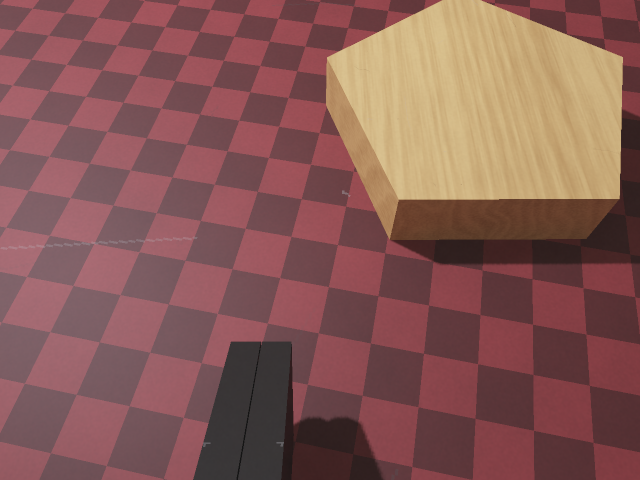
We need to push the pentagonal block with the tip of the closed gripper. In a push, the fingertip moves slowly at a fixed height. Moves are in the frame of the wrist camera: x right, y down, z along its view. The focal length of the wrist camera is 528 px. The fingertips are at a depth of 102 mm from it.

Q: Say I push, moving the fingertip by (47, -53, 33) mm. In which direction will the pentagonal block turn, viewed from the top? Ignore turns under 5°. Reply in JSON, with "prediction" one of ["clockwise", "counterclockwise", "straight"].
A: {"prediction": "straight"}
